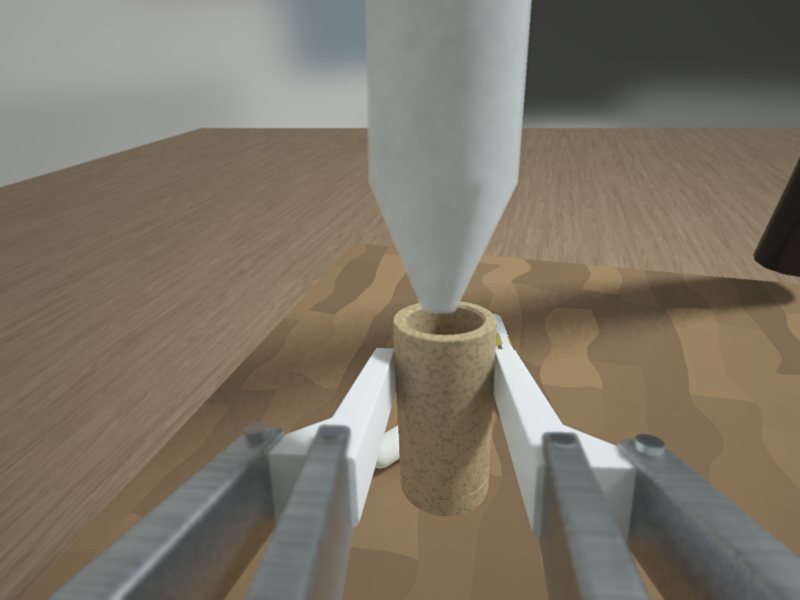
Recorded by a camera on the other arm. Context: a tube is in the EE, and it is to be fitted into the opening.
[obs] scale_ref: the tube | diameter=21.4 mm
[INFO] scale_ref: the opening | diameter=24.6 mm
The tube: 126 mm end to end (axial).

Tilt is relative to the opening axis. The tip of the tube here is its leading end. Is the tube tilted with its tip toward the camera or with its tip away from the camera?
It's tilted 5° with its tip toward the camera.
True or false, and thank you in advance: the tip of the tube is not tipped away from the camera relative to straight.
True
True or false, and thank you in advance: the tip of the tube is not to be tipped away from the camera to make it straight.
False
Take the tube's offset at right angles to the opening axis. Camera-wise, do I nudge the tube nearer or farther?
farther
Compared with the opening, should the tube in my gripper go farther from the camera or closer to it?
It should go farther from the camera.
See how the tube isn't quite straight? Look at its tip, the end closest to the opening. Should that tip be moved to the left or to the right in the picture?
Right
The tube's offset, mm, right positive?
-1.2 mm
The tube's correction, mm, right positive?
1.2 mm
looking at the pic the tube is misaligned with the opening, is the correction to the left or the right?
to the right
